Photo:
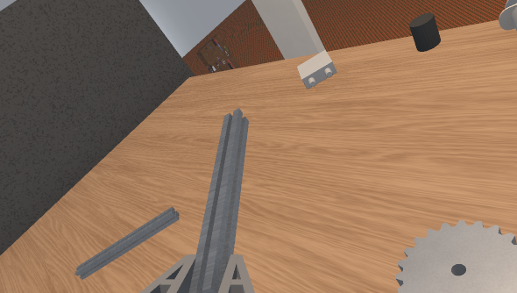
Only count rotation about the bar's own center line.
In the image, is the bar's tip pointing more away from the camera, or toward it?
Away
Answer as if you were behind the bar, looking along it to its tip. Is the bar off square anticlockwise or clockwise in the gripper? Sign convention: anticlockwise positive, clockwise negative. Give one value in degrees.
30
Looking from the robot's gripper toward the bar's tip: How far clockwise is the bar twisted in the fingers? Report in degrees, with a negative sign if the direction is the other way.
-30
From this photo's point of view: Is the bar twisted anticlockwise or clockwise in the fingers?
Anticlockwise
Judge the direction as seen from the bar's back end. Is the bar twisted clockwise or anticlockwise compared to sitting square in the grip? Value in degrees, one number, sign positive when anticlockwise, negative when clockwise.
30
